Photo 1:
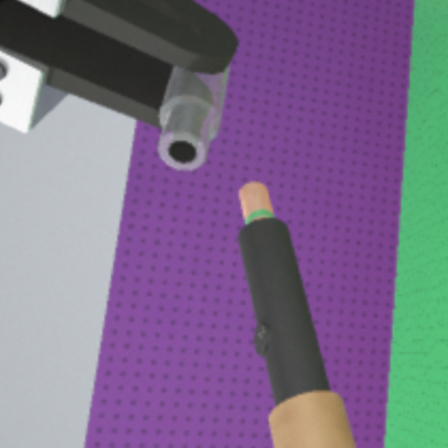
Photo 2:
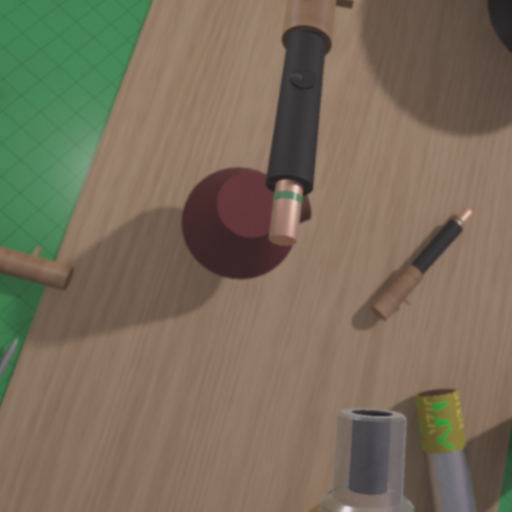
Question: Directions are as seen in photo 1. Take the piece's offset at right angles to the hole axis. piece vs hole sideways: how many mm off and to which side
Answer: 13.2 mm, right
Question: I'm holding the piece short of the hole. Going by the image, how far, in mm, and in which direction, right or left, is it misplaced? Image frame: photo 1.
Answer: 13.2 mm, right
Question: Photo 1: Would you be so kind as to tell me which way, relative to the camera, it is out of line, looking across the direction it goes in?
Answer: Toward the camera
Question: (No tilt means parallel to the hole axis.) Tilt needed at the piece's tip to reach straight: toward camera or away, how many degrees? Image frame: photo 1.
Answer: Away, 4°
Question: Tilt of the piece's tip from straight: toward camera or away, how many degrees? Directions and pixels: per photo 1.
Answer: Toward, 4°
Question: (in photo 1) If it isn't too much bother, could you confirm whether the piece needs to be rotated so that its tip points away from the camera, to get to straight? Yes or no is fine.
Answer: Yes
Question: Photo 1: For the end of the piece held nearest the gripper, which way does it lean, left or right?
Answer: right
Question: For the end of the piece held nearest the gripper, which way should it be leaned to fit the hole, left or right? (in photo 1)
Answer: left
